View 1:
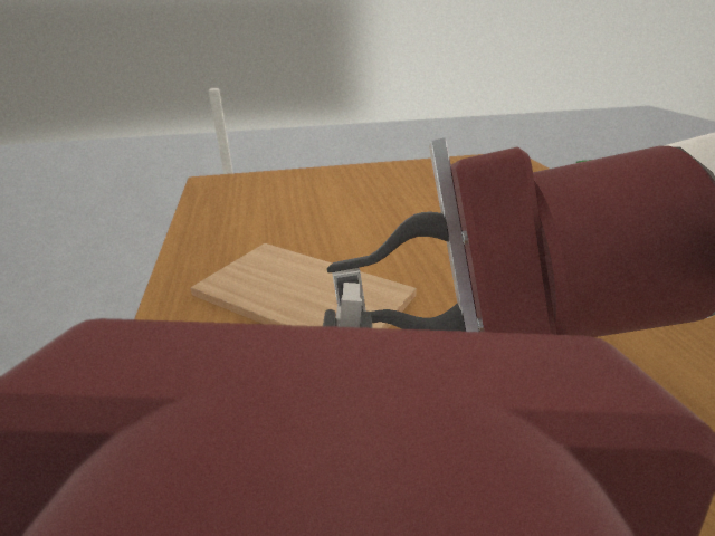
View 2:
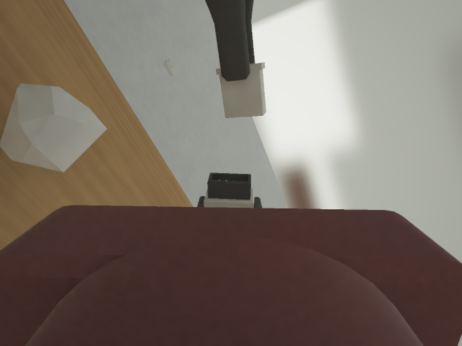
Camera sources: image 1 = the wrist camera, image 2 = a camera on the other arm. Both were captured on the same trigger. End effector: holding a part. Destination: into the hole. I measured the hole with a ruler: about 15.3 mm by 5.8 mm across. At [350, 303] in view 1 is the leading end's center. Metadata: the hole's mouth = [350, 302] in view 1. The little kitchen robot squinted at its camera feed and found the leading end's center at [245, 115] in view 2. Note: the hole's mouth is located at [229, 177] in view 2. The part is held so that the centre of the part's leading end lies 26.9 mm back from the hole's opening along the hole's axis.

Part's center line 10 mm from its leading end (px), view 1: [349, 315]
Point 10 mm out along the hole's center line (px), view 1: [351, 308]
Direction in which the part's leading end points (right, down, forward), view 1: [-0.01, -0.30, 0.95]
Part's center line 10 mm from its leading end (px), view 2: [242, 88]
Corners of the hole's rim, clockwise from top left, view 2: [212, 173], [248, 174], [247, 181], [211, 180]
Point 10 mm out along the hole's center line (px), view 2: [230, 156]
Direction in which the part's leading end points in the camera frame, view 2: [0.13, 0.91, 0.40]
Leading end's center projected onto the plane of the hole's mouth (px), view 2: [243, 177]
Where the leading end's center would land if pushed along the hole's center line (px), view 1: [348, 287]
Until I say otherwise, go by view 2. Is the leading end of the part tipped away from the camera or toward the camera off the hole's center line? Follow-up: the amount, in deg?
4 degrees toward
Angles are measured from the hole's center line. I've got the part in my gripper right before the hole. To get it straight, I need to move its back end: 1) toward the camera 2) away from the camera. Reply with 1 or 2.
1
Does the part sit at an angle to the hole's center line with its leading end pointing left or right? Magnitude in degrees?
8 degrees right
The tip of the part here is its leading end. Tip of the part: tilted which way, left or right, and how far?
8° to the right
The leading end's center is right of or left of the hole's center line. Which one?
Right
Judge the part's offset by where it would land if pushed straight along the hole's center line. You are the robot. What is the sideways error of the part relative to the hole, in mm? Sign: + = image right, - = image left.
+6 mm
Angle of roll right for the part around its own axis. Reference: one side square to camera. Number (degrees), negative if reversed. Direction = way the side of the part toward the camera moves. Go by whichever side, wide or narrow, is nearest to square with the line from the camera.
-16
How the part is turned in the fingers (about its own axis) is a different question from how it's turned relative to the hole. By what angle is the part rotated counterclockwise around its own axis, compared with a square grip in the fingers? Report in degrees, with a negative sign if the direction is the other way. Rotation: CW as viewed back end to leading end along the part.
-2
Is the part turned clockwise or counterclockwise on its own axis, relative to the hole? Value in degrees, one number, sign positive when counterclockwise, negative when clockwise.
-13
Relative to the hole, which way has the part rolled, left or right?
Left
